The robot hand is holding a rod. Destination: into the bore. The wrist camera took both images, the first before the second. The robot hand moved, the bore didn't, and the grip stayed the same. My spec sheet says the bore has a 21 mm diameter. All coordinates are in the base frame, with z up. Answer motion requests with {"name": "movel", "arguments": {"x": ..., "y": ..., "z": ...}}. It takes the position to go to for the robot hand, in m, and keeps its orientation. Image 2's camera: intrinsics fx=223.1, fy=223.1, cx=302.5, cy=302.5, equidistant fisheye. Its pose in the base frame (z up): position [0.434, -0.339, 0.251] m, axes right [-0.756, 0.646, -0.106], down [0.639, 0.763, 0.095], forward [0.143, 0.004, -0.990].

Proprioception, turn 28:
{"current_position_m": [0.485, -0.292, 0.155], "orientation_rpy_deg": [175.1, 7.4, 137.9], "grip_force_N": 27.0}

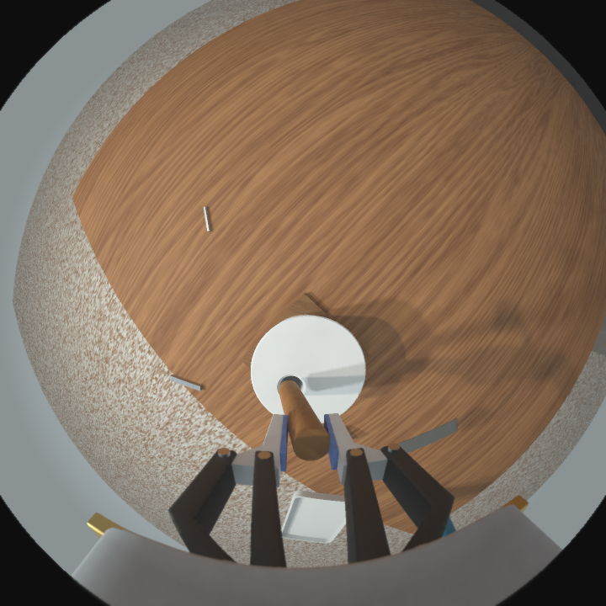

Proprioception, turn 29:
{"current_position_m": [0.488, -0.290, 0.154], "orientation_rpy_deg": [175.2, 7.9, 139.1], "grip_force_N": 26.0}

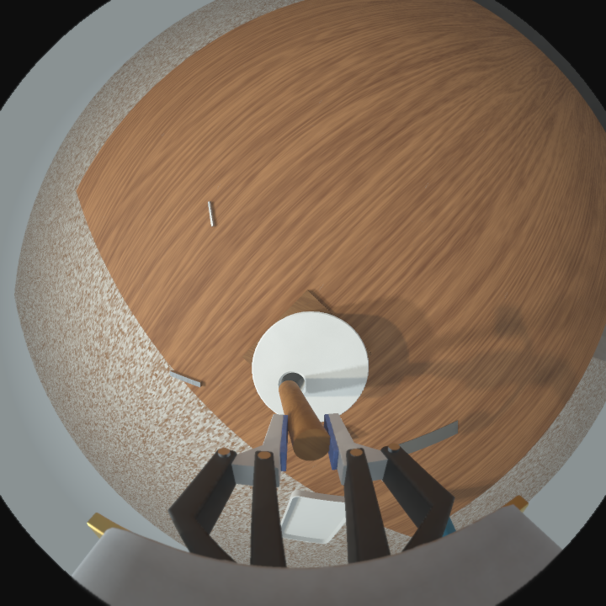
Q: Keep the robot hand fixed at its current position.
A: {"name": "movel", "arguments": {"x": 0.488, "y": -0.290, "z": 0.154}}
